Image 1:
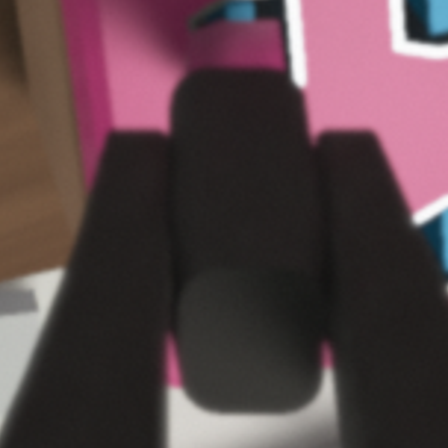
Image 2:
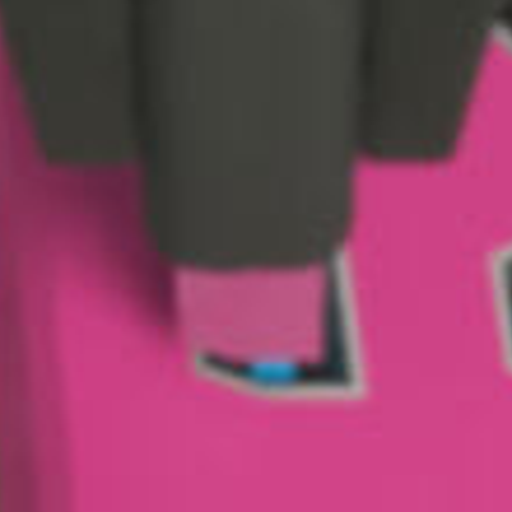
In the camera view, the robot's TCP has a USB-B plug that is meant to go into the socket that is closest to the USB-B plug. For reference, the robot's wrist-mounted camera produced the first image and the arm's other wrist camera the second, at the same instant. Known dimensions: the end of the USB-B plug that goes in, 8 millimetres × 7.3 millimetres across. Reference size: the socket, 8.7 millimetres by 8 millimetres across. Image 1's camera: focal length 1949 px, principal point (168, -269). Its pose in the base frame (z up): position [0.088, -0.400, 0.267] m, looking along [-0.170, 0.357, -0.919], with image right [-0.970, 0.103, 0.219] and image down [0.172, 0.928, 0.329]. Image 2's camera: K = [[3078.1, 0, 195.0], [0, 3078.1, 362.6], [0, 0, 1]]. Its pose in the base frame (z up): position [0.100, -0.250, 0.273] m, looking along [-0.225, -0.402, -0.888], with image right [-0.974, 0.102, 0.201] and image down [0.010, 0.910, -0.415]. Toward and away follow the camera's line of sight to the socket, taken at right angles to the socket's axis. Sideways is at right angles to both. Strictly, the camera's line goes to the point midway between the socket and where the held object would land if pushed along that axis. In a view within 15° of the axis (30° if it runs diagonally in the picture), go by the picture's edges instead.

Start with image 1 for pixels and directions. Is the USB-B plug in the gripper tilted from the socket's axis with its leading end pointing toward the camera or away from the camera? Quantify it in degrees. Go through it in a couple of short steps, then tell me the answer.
Leading end at (232, 64)
30 mm back along its center line: (246, 264)
If it were straight, that would be at (344, 282)
The difference has a component of 54.5 px toward the camera
At about 12.19 px/mm, that's 54.5 / 12.19 = 4.5 mm
Its back end leans asin(4.5 / 30) = 9° that way, so its leading end points away from the camera
Answer: Away, 9 degrees

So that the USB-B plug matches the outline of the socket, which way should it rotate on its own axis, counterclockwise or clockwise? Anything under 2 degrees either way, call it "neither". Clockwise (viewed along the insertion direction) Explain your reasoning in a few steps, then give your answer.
Across its leading end, its midline runs from (187, 64) to (277, 64)
Matched to the socket, that would run from (187, 68) to (277, 59)
So it's rolled about 6° clockwise
Answer: Counterclockwise

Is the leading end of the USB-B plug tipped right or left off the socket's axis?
Right
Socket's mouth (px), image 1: (245, 43)
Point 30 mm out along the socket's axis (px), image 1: (358, 253)
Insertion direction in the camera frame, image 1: [-0.22, -0.33, 0.92]
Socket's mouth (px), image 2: (271, 313)
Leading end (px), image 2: (249, 296)
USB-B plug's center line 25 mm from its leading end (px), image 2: (247, 23)
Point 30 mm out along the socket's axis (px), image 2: (420, 26)
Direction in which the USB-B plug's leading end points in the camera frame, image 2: [0.02, 0.48, 0.88]
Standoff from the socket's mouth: 2.4 mm
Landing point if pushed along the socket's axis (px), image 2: (239, 316)
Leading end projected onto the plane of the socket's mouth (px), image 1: (224, 49)
